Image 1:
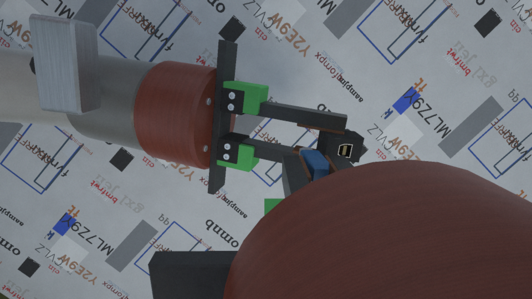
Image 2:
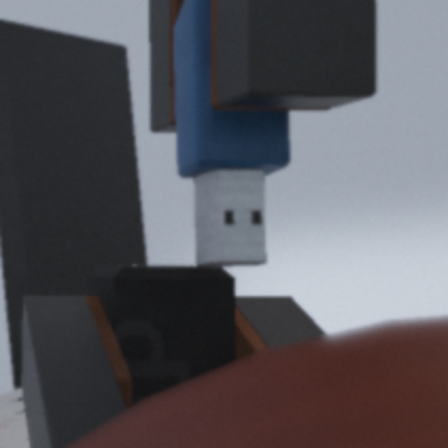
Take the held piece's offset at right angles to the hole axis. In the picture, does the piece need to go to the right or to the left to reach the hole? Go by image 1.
It needs to go to the right.
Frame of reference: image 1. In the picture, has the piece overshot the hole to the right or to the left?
It has overshot to the left.
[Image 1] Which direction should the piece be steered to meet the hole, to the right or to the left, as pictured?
It should be steered to the right.
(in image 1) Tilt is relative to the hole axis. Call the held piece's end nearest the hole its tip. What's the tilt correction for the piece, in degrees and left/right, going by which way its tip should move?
4° right
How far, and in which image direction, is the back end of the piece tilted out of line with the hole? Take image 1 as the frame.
4° to the right
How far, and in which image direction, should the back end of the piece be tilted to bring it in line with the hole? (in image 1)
4° to the left
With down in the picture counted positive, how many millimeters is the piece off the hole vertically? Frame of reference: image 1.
1.2 mm
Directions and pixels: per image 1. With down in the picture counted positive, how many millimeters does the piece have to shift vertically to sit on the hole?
-1.2 mm
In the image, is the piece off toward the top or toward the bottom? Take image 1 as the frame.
Bottom
